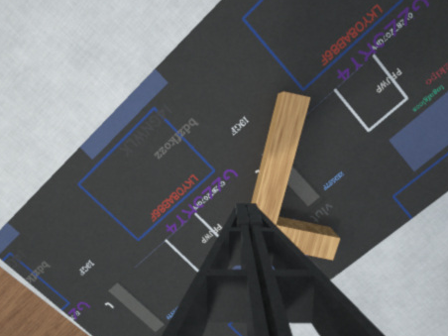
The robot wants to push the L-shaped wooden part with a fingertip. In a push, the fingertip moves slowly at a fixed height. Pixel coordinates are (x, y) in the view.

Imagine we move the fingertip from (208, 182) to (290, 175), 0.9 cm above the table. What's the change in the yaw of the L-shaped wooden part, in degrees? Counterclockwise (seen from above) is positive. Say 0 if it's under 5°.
-17
